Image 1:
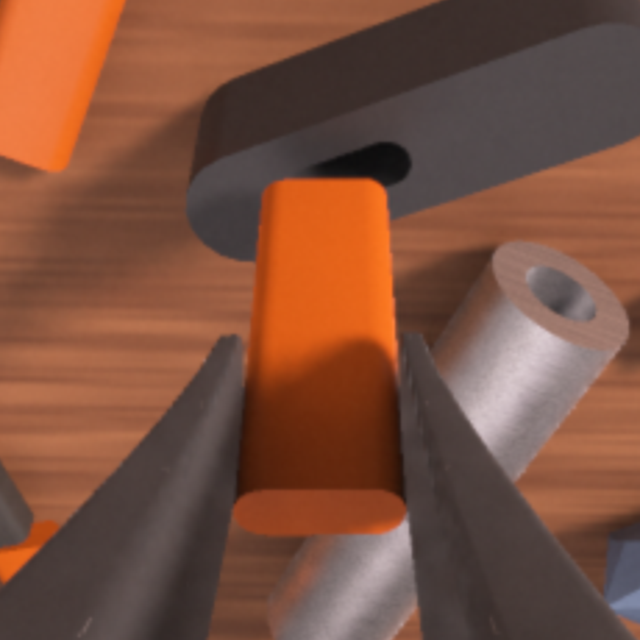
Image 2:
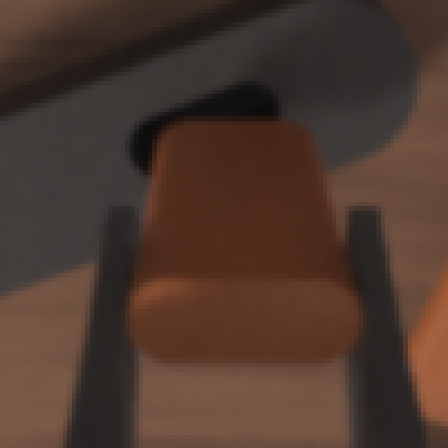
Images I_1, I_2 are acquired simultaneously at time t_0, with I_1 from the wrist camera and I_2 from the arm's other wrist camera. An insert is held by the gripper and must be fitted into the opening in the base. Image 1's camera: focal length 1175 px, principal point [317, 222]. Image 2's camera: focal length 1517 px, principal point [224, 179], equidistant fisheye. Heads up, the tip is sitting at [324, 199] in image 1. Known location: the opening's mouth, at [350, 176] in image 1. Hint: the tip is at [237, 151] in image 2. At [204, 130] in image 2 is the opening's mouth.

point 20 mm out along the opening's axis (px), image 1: [352, 250]
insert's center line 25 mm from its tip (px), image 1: [322, 301]
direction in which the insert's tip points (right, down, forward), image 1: [0.01, -0.58, 0.82]
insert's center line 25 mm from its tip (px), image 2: [239, 204]
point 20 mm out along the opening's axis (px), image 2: [202, 168]
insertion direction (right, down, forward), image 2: [0.00, -0.24, 0.97]
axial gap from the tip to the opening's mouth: 8.0 mm
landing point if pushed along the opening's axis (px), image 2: [237, 137]
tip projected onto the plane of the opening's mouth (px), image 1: [324, 172]
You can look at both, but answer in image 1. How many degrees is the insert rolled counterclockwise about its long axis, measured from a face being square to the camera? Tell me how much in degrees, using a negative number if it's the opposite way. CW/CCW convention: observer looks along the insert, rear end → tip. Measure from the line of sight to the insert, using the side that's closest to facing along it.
2
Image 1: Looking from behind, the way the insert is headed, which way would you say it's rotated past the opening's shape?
Clockwise.
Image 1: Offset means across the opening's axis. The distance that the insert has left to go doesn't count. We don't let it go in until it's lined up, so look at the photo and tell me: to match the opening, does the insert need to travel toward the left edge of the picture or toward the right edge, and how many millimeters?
Toward the right edge, 4.2 mm
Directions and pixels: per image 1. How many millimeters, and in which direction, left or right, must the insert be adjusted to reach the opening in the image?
4.2 mm, right
